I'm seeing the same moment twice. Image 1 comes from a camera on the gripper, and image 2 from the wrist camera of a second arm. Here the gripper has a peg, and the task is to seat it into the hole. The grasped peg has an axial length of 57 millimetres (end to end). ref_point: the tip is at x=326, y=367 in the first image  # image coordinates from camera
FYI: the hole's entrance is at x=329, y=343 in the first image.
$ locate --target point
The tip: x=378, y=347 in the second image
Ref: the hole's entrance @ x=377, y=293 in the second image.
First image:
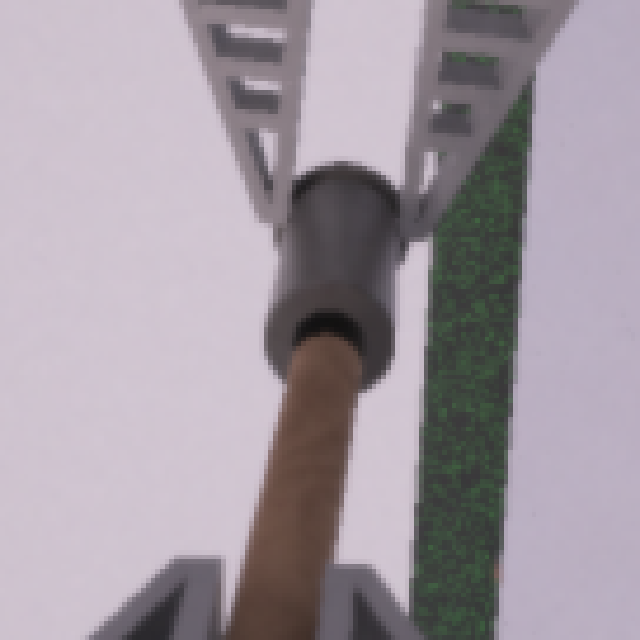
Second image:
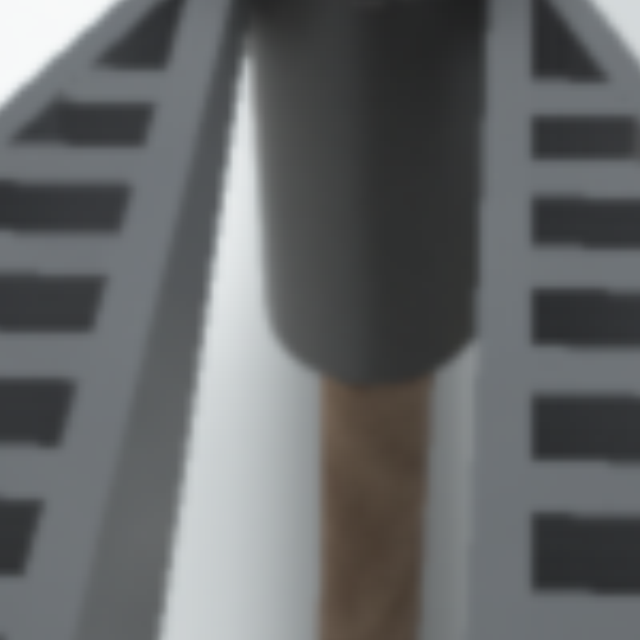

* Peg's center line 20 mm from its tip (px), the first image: x=307, y=465
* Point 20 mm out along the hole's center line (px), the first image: x=317, y=444
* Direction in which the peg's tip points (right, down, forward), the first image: [0.06, -0.38, 0.92]
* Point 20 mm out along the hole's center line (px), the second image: x=381, y=509
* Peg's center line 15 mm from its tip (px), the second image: x=373, y=514
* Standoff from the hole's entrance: 4.9 mm
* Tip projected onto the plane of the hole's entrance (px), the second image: x=377, y=290
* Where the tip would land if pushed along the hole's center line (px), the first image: x=328, y=345
